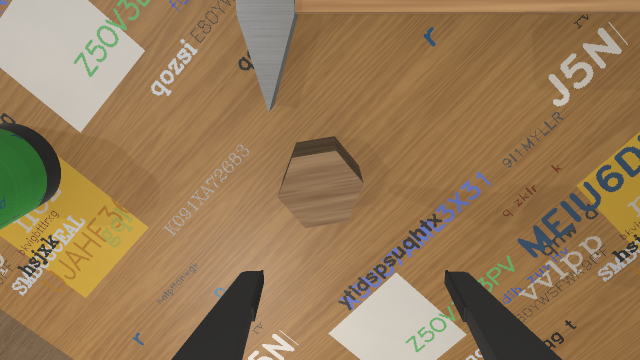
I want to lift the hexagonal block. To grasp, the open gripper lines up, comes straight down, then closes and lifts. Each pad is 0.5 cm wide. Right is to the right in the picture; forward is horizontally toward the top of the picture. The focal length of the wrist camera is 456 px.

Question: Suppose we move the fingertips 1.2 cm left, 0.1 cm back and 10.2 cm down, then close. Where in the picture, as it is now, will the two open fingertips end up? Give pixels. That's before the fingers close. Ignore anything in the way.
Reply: (264, 184) and (374, 184)

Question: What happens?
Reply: It's held firmly, and lifts cleanly.

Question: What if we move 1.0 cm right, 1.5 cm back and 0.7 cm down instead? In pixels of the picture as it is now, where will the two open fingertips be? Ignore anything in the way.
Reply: (296, 305) and (465, 305)

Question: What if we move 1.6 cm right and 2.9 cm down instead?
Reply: (312, 239) and (465, 239)

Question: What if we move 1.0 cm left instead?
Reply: (233, 276) and (414, 276)

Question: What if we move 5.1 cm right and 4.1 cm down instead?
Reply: (397, 227) and (541, 228)

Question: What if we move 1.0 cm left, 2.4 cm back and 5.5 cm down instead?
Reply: (259, 262) and (389, 263)

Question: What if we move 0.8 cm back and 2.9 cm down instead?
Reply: (273, 257) and (424, 257)
